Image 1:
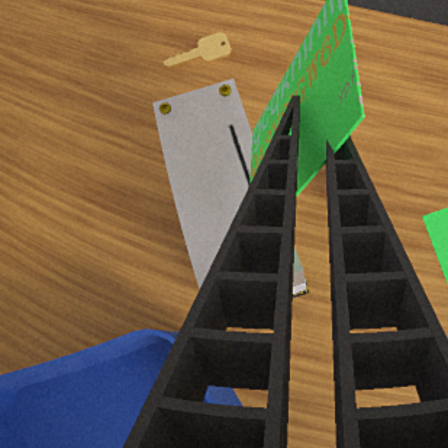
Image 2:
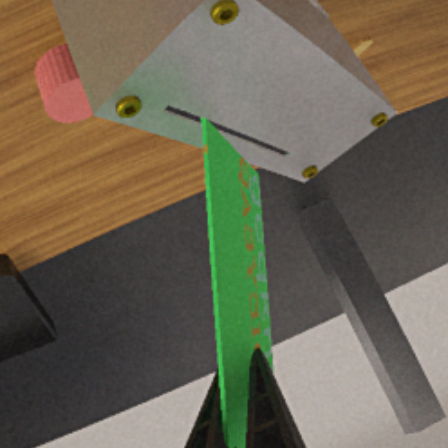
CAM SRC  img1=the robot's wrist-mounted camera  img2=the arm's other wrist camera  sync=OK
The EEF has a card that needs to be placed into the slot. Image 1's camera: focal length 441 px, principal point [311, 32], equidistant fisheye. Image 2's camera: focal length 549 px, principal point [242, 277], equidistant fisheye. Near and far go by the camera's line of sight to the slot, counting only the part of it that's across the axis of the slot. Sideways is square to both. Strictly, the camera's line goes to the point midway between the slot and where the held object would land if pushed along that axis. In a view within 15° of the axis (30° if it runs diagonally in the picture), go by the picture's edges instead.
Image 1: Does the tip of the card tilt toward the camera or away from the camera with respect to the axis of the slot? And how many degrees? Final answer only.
1° toward
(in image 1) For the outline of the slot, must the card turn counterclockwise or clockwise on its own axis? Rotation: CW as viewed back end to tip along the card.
counterclockwise
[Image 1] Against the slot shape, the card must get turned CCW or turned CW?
CCW
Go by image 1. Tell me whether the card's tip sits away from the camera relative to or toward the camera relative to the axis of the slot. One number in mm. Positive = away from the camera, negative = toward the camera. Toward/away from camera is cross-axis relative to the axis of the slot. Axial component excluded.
-5.3
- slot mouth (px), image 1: [248, 179]
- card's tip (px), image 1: [250, 185]
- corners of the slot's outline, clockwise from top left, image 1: [229, 126], [232, 125], [271, 237], [267, 238]
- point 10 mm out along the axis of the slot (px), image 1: [245, 171]
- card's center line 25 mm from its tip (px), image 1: [271, 154]
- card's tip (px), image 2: [235, 150]
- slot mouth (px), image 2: [236, 134]
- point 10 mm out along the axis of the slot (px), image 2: [251, 164]
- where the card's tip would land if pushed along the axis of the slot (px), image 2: [224, 130]
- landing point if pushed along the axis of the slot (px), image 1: [252, 191]
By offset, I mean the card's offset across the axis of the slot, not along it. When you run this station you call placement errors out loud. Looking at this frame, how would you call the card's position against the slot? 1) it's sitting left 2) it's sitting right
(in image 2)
1
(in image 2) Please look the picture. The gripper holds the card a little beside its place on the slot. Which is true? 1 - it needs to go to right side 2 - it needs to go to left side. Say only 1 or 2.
1
